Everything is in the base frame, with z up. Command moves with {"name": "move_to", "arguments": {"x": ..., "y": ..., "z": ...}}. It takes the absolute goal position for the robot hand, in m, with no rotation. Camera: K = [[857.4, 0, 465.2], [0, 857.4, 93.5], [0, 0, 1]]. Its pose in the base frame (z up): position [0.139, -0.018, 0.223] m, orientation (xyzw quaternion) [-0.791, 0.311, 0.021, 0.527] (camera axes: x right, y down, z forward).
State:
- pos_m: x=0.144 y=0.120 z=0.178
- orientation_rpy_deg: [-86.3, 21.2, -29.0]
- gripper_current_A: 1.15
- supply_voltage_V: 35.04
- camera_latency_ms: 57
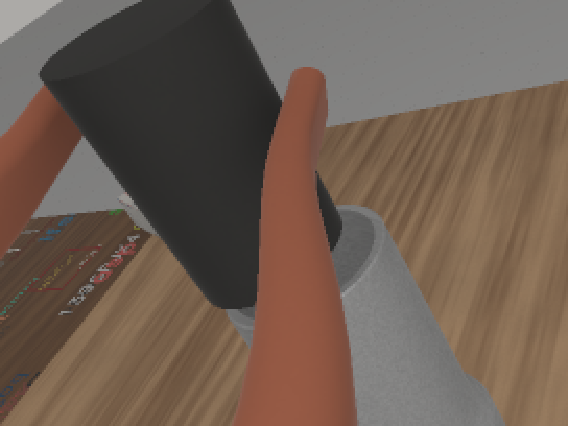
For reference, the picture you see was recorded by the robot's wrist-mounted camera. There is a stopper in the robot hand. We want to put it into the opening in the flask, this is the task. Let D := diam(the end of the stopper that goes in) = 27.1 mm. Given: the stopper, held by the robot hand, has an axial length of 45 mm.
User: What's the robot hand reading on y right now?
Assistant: 0.120 m

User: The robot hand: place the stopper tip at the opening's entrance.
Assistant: {"name": "move_to", "arguments": {"x": 0.148, "y": 0.126, "z": 0.170}}

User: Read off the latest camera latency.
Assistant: 57 ms
